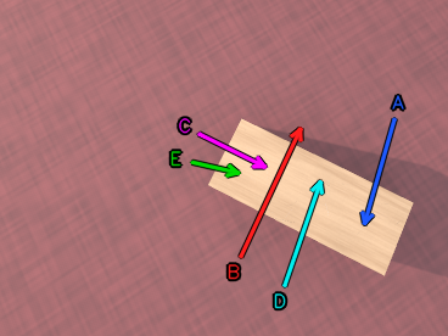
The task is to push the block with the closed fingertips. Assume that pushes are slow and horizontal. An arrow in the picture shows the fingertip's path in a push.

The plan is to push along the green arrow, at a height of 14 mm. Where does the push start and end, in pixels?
From [192, 162] to [237, 172]

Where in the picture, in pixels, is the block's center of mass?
[310, 190]

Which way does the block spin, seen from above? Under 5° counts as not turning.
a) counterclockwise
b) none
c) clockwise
b
